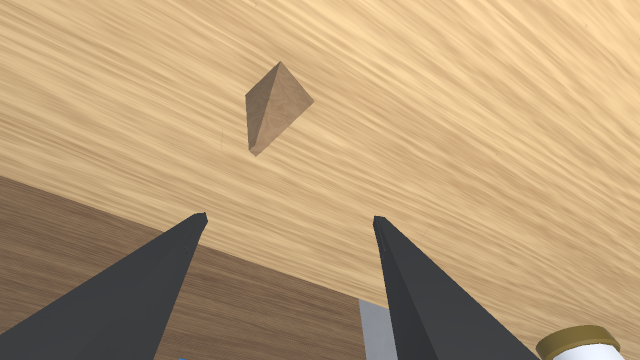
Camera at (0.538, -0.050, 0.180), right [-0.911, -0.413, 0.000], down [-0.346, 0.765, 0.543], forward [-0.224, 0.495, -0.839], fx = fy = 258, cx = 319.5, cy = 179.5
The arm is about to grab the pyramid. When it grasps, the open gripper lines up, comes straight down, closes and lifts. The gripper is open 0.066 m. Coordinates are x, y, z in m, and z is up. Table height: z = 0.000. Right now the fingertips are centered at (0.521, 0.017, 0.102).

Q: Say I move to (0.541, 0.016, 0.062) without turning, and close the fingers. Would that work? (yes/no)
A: no

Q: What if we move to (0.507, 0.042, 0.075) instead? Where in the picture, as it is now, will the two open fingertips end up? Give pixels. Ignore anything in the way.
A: (242, 223) and (363, 225)

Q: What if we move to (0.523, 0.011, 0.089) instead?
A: (215, 183) and (370, 187)

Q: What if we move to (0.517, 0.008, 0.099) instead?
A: (224, 196) and (392, 200)

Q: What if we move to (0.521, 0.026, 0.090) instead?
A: (213, 211) and (359, 214)

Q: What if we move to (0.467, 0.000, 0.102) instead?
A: (348, 228) and (508, 231)

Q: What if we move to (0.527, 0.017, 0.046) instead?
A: (231, 148) and (346, 150)

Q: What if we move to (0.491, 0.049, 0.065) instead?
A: (268, 228) and (377, 230)
